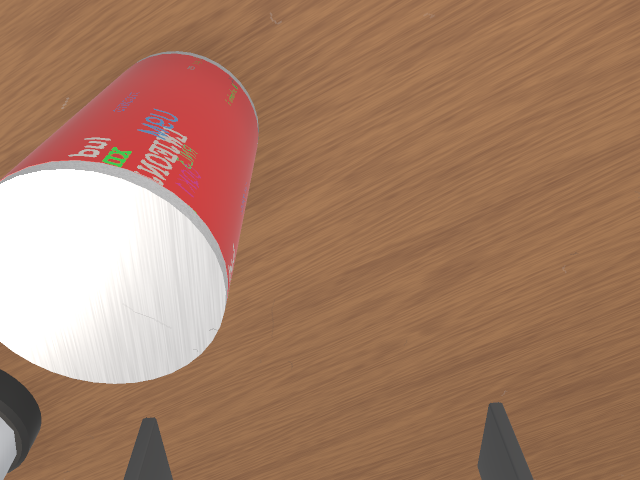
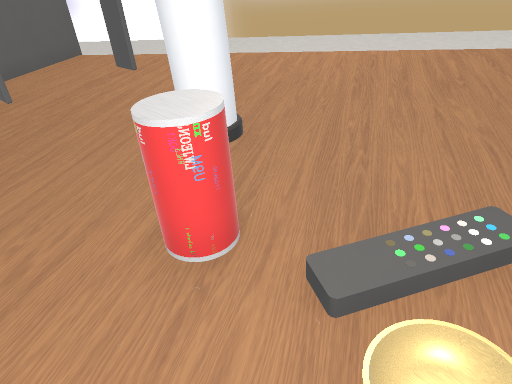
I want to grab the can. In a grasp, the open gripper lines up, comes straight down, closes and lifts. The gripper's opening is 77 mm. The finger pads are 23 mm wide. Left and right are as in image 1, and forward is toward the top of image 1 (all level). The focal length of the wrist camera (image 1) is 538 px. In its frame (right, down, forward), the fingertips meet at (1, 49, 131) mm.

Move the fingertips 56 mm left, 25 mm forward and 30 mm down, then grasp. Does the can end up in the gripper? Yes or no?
Yes
